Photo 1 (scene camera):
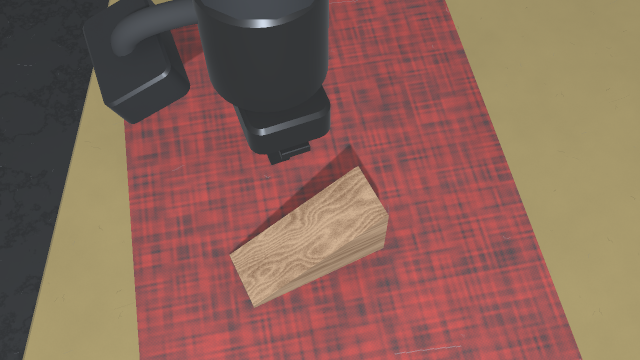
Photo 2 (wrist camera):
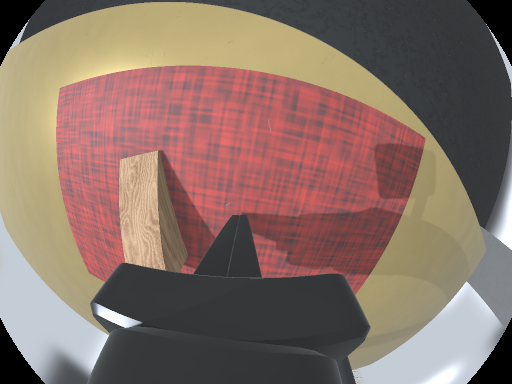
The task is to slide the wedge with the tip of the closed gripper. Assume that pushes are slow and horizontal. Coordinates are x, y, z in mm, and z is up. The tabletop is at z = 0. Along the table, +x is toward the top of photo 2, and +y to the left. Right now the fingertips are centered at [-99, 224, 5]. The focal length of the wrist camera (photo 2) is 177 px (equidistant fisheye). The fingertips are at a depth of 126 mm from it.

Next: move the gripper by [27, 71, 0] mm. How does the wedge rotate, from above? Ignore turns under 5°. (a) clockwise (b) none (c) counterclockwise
c

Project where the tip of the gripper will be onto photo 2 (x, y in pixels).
[146, 187]

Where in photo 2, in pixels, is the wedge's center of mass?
[149, 233]

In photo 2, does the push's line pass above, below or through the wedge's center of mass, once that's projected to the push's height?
Above it

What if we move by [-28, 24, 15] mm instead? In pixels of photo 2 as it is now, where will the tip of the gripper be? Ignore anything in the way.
[208, 263]
